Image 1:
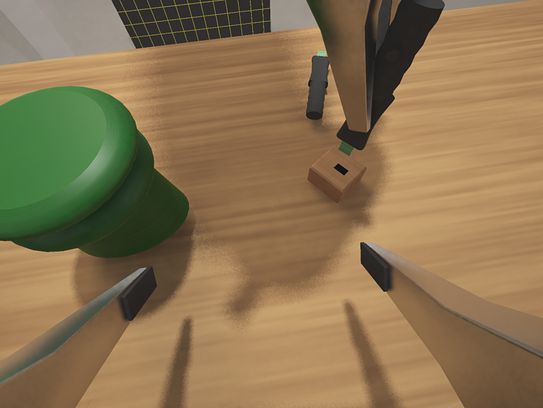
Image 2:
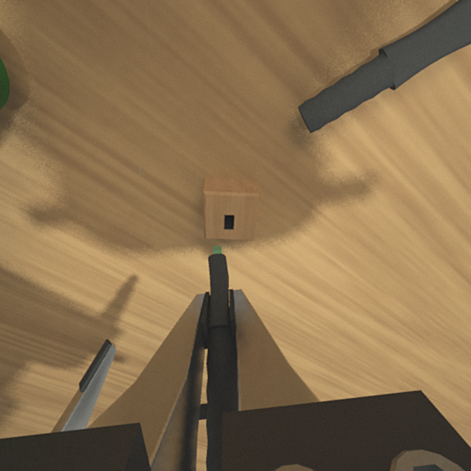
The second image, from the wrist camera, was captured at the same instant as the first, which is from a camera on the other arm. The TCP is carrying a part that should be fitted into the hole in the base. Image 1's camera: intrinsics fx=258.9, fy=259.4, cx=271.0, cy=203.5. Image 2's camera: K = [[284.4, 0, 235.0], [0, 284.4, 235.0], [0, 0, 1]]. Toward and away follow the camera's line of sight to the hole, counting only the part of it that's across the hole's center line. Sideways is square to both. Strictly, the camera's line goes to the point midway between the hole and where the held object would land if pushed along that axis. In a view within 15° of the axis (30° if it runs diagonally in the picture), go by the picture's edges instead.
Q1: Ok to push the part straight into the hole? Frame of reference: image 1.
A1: Not yet. Swing the part's back end 5° left and 3° toward the camera, pivoting on its tip. Turn it 8° clockwise, as seen from its back end. Move the part 1.4 mm right and 3.4 mm away from the camera. Then guide it straight in.
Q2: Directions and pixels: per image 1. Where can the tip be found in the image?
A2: (345, 150)
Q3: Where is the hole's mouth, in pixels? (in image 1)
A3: (341, 169)
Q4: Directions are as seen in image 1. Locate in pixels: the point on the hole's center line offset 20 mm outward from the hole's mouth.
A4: (350, 146)
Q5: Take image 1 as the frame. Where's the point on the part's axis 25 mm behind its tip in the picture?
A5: (366, 110)
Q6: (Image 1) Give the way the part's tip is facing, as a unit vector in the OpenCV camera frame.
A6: [-0.07, 0.44, 0.90]
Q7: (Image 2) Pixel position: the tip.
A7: (218, 252)
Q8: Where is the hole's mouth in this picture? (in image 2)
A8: (229, 222)
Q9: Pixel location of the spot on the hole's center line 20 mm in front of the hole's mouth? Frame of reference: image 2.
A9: (228, 253)
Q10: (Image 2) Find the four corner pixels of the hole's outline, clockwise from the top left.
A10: (224, 215), (234, 215), (233, 229), (224, 229)
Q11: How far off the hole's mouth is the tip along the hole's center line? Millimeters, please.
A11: 19.7 mm
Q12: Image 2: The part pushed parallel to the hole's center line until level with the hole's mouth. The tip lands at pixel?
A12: (220, 221)
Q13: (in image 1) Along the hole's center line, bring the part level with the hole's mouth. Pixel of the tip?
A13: (336, 173)
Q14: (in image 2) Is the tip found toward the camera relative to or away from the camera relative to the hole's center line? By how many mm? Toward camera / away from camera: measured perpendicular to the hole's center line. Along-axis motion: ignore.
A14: 0.1 mm toward
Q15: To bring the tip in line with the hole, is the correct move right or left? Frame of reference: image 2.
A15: right
